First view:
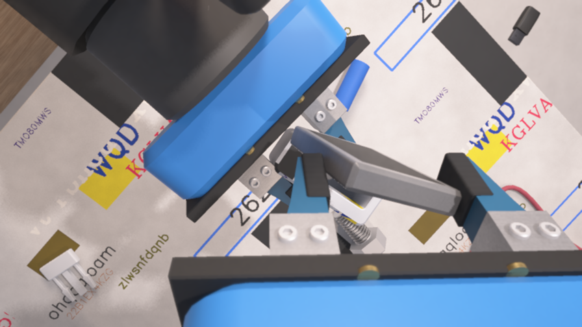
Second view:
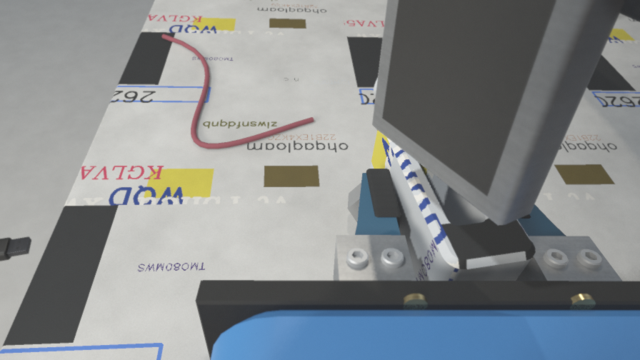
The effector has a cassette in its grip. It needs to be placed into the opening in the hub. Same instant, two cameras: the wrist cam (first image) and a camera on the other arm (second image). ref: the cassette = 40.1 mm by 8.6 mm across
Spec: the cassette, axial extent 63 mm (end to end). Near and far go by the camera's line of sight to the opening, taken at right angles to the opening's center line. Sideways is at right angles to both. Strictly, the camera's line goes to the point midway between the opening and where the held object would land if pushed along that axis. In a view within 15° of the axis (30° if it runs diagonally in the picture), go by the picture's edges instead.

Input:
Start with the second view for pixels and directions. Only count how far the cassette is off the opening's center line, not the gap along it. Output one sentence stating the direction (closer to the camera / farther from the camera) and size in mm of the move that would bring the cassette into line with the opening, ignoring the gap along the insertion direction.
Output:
Move it 22.3 mm farther from the camera.
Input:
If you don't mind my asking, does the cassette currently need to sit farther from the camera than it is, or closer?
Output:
farther
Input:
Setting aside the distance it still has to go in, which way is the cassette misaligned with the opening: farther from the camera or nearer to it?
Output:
Nearer
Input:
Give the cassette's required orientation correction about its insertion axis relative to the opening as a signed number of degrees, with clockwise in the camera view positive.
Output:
17.2°
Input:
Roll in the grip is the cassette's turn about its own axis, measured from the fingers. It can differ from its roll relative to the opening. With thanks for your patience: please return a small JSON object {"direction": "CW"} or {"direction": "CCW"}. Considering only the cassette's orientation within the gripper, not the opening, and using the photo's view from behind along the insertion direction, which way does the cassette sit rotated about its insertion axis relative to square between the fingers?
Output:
{"direction": "CW"}
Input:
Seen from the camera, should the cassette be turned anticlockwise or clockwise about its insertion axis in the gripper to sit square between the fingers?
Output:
Anticlockwise
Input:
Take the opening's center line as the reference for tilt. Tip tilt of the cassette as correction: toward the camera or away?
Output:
As correction, the tip should be tilted 8.1° away from the camera.
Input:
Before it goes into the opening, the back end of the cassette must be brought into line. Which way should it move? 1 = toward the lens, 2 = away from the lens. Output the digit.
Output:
1
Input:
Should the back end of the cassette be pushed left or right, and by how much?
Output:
Right, 4.9°
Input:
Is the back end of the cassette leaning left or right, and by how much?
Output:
Left, 4.9°
